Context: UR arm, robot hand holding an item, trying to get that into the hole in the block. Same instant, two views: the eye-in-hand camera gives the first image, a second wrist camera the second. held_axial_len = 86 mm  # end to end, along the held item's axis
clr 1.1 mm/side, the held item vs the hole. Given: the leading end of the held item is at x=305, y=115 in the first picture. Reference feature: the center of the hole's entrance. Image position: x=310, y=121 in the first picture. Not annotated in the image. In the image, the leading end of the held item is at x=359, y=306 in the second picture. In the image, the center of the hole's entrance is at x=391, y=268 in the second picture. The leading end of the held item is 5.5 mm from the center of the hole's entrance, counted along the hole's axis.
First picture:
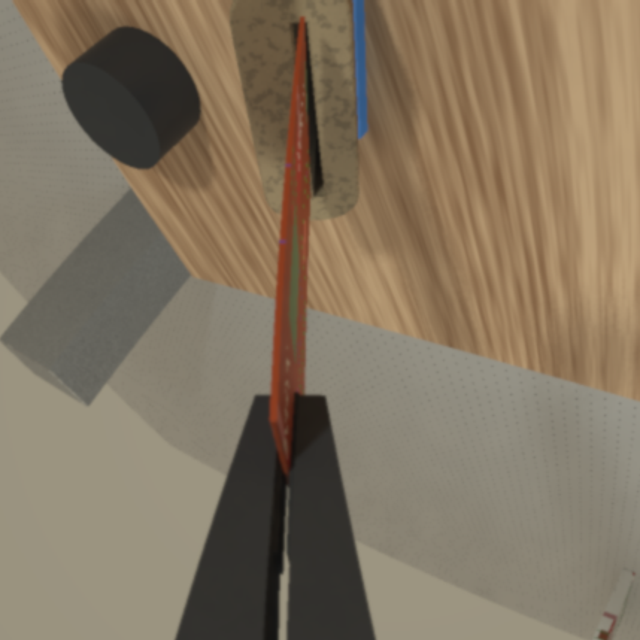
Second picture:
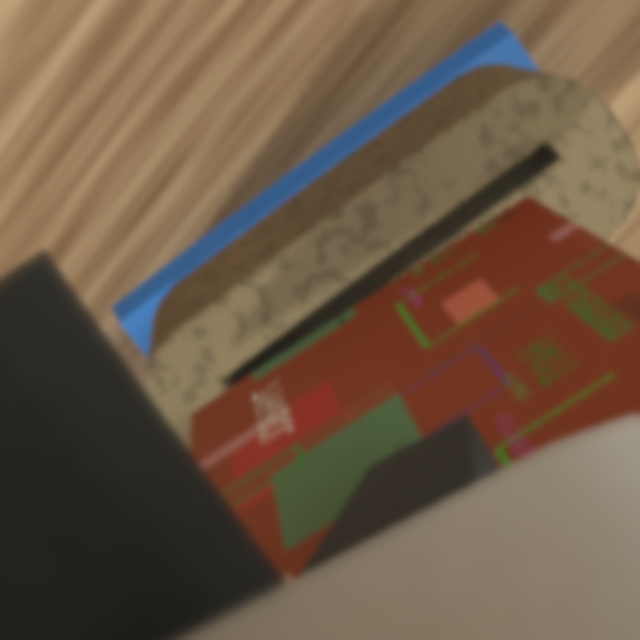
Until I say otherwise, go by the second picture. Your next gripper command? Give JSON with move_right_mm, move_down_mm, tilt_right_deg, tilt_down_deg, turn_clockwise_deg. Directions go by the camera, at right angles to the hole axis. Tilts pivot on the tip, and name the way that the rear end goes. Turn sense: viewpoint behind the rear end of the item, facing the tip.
{"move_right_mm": 5.1, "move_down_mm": -3.9, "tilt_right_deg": 0, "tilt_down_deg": 0, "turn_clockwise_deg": -4}
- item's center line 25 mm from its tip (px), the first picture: x=300, y=193
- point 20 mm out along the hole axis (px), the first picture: x=307, y=178
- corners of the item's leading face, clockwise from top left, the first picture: x=300, y=21, x=305, y=21, x=310, y=191, x=307, y=191
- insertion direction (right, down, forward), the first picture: [-0.04, -0.88, 0.48]
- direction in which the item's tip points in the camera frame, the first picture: [-0.04, -0.88, 0.48]
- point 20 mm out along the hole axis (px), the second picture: x=413, y=297
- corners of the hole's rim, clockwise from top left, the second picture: x=221, y=381, x=550, y=140, x=562, y=158, x=235, y=398
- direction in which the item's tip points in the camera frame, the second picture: [-0.18, -0.32, 0.93]
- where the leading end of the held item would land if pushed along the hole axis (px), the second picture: x=355, y=298
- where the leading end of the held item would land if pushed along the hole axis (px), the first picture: x=306, y=101
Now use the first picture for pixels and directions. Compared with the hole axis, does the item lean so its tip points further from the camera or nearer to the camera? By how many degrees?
0.0 deg
